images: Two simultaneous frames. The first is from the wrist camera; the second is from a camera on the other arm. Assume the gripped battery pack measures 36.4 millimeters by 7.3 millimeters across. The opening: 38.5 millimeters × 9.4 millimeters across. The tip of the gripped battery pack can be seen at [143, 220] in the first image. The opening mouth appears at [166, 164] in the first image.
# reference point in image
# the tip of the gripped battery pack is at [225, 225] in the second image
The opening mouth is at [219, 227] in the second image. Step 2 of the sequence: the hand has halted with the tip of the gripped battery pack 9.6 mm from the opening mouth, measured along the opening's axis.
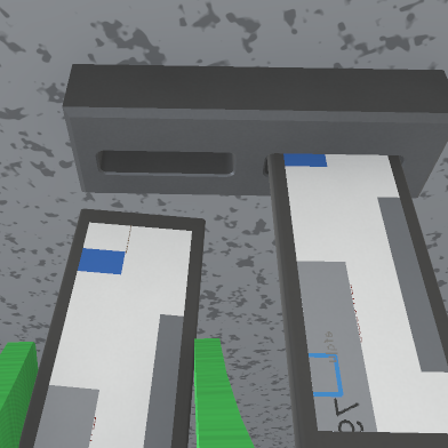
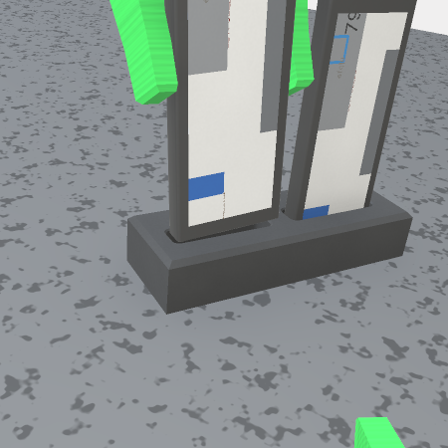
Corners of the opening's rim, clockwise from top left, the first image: [96, 151], [235, 154], [233, 175], [100, 173]
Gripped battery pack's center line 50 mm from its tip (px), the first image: [114, 391]
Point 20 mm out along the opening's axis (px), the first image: [163, 221]
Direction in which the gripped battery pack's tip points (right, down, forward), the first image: [0.08, -0.75, 0.65]
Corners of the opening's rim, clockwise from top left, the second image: [163, 230], [259, 212], [273, 224], [175, 243]
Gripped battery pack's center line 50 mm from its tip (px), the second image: [230, 69]
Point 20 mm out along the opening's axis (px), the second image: [225, 175]
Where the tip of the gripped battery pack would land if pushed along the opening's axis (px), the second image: [222, 250]
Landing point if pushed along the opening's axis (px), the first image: [145, 194]

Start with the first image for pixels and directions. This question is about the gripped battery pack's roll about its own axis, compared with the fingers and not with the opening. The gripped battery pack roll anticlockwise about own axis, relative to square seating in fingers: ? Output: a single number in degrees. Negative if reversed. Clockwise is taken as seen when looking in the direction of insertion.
-2

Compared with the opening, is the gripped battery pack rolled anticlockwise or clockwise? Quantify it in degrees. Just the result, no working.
Clockwise, 1 deg

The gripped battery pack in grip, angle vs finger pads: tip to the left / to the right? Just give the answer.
Right

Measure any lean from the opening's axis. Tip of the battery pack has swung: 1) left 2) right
2

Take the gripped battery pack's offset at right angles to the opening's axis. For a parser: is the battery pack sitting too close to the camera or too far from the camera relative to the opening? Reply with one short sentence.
It is too far from the camera.

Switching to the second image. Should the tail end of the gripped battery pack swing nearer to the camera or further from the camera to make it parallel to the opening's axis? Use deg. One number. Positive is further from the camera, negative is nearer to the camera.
1
